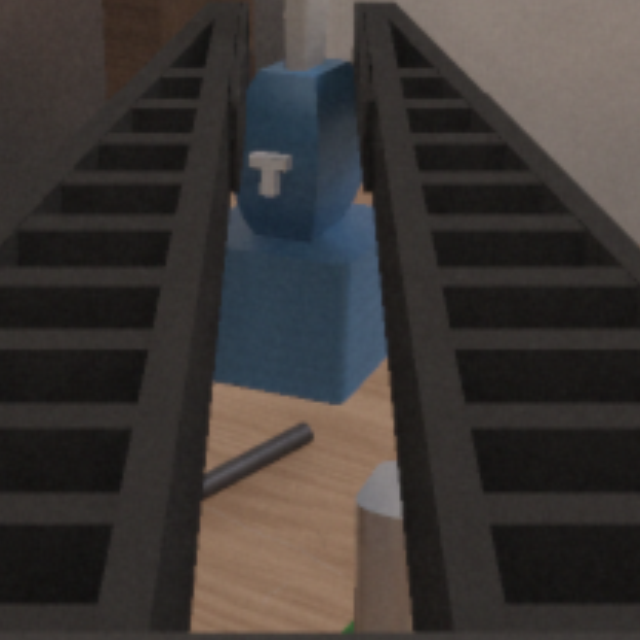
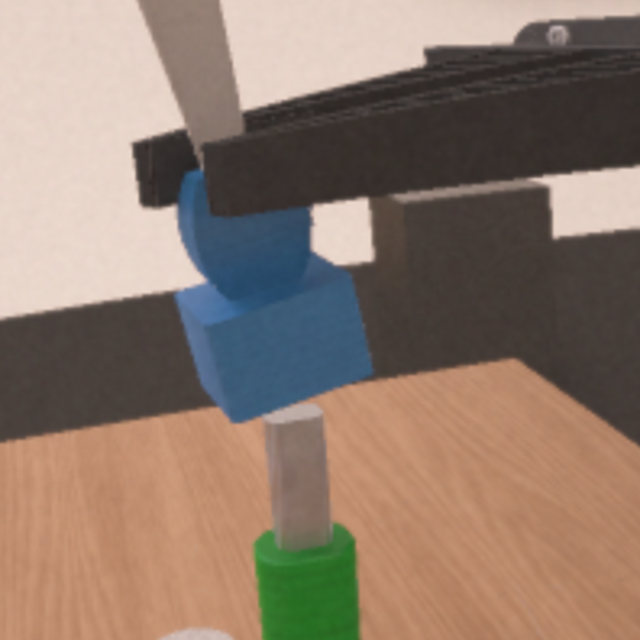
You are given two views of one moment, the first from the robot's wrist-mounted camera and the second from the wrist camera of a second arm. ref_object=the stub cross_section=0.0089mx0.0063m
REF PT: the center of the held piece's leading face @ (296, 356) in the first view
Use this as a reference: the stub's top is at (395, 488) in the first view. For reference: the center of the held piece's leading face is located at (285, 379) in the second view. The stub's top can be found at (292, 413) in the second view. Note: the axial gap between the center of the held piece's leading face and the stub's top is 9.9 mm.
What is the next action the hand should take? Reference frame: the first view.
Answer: Tilt the held piece's tail end 9° closer to the camera, pivoting on its lower end. Roll it 3° clockwise, as seen from its tail end. Move the held piece 10 mm right and 8 mm closer to the camera. Then slide it straight on.
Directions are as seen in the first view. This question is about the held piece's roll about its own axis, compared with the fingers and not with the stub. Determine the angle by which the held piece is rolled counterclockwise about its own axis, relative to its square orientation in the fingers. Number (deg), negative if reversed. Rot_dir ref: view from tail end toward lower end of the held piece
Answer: -22
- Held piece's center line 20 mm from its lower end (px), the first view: (302, 169)
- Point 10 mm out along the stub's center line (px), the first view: (398, 402)
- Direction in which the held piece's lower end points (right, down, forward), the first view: [-0.03, 0.98, 0.19]
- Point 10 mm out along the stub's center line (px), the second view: (286, 350)
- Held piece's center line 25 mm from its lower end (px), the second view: (238, 207)
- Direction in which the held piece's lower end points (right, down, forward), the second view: [0.28, 0.86, 0.42]
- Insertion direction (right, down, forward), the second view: [0.13, 0.92, 0.37]
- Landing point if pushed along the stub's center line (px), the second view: (291, 446)
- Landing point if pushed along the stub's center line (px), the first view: (296, 437)
